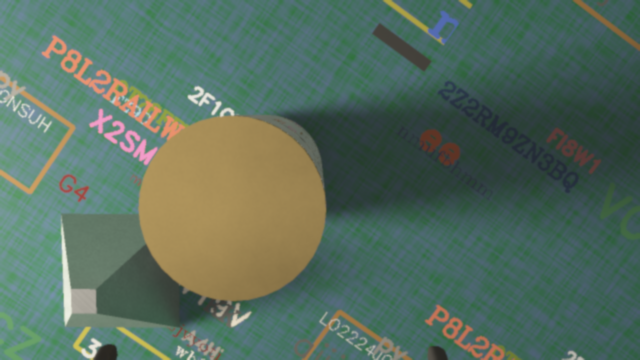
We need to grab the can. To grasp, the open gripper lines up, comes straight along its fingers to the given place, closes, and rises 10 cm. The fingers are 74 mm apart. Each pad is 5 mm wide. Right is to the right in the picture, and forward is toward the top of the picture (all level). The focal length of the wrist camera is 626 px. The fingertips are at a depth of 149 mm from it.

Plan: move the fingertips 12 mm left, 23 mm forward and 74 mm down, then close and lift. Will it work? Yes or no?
Yes
